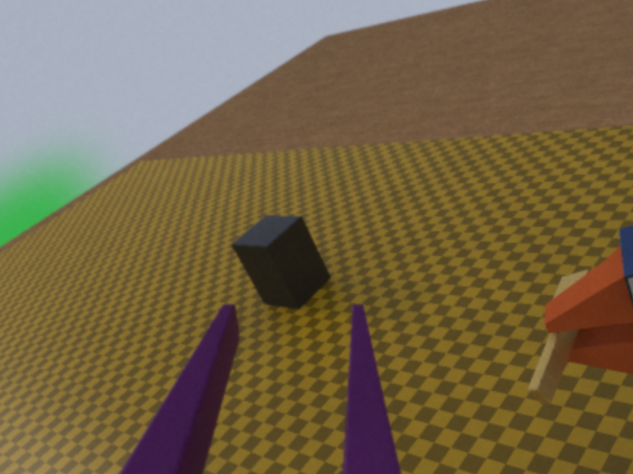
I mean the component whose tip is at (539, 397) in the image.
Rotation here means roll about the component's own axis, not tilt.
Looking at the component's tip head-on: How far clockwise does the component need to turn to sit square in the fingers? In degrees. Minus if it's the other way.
17
